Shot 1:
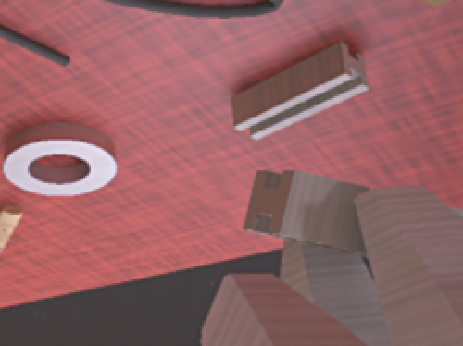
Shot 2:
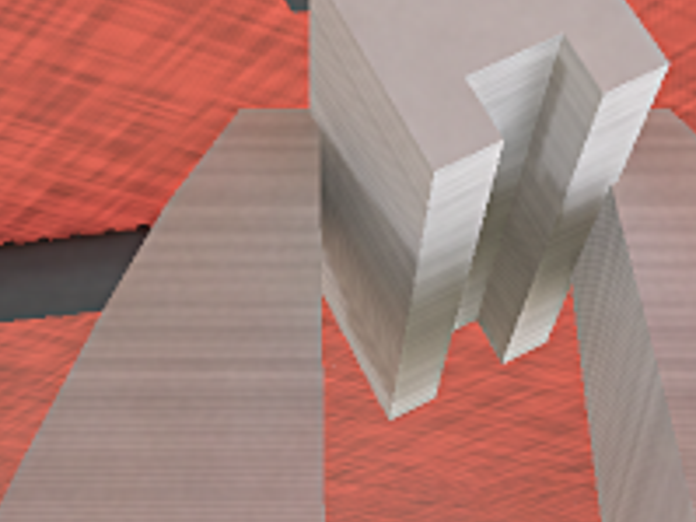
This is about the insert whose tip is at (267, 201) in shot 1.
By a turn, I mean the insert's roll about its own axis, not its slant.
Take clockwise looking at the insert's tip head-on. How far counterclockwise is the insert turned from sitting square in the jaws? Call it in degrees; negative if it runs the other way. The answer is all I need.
-26
